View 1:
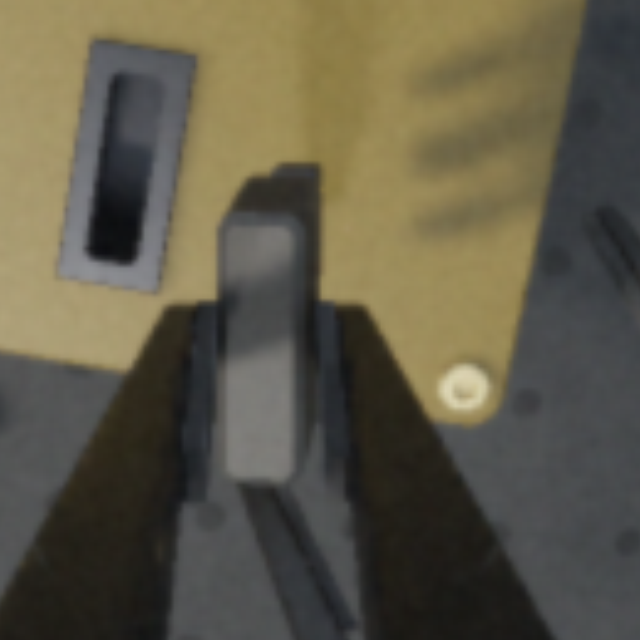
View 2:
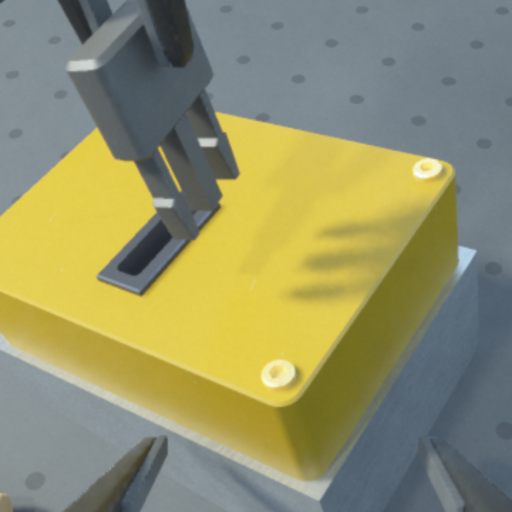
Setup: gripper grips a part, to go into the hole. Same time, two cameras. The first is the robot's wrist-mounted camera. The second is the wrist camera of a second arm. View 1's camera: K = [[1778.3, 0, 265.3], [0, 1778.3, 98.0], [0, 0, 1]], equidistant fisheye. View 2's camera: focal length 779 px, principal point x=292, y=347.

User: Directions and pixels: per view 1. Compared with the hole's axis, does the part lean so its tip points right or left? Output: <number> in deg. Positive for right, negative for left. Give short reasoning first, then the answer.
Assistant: Tip at x=300, y=250
30 mm back along its center line: x=268, y=332
If it were straight, that would be at x=306, y=338
The difference has a component of 37.4 px left
At about 10.74 px/mm, that's 37.4 / 10.74 = 3.5 mm
Its back end leans asin(3.5 / 30) = 7° that way, so its tip points right
Answer: 7

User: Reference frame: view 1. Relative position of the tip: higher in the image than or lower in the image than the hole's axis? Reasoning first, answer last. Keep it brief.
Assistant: Tip at x=300, y=250, hole at x=124, y=170
Gap along the axis ≈ 16.8 mm
Pushed straight in, it lands at x=297, y=211
Its miss has a component of 41.4 px down in the image
Scale that way ≈ 8.2 px/mm
Offset = 41.4 / 8.2 = 5.0 mm
Answer: lower

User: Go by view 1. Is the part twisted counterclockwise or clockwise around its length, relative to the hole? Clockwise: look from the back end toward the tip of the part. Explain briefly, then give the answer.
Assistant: Across its tip, its midline runs from x=277, y=249 to x=322, y=251
Matched to the hole, that would run from x=277, y=246 to x=322, y=254
So it's rolled about 10° counterclockwise
Answer: counterclockwise

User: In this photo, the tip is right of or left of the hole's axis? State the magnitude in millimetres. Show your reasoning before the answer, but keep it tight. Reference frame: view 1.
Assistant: Tip at x=300, y=250, hole at x=124, y=170
Gap along the axis ≈ 16.8 mm
Pushed straight in, it lands at x=297, y=211
Its miss has a component of 172.8 px right
Scale that way ≈ 8.45 px/mm
Offset = 172.8 / 8.45 = 20.4 mm
Answer: 20.4 mm right
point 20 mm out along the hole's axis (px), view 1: x=110, y=213
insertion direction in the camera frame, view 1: [0.00, -0.19, 0.98]
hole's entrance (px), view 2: x=158, y=237
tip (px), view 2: x=208, y=205
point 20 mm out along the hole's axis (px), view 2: x=126, y=164
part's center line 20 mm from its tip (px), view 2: x=165, y=113
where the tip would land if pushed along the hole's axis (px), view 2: x=230, y=267
